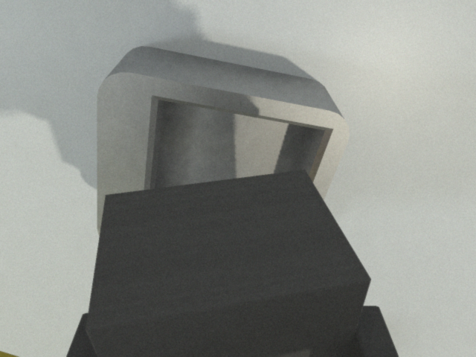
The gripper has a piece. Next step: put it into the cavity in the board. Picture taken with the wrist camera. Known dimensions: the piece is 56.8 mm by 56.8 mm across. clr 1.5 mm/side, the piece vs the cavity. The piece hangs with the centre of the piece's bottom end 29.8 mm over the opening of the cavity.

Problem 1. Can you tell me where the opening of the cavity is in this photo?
[227, 187]
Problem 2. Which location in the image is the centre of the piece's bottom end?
[214, 250]
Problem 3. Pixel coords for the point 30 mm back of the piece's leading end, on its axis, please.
[230, 333]
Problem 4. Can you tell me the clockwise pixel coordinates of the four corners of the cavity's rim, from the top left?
[157, 101], [326, 132], [281, 252], [145, 233]
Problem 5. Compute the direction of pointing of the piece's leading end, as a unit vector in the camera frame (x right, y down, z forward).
[-0.19, -0.57, 0.80]
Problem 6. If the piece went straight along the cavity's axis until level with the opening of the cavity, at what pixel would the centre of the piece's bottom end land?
[216, 196]
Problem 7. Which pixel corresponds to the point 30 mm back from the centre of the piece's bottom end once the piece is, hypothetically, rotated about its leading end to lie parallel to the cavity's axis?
[209, 332]
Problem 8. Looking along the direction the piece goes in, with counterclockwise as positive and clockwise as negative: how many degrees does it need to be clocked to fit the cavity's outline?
-13°
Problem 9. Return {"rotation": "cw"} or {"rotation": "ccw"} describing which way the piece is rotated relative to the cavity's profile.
{"rotation": "ccw"}
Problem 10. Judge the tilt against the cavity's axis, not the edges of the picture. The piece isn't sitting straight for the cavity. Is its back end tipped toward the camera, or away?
Away
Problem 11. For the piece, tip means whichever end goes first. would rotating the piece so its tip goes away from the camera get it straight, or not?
yes
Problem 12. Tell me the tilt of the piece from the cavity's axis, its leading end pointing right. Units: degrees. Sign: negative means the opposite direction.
-10
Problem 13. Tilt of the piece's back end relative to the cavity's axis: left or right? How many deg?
Right, 10 degrees
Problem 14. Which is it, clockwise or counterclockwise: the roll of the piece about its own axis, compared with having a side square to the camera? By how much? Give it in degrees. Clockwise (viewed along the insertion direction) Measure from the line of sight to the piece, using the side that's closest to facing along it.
Clockwise, 5 degrees
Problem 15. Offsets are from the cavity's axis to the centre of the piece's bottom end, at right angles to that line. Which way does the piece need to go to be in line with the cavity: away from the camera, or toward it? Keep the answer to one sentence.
It needs to go toward the camera.
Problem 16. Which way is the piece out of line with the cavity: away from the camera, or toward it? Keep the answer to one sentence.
It is out of line away from the camera.
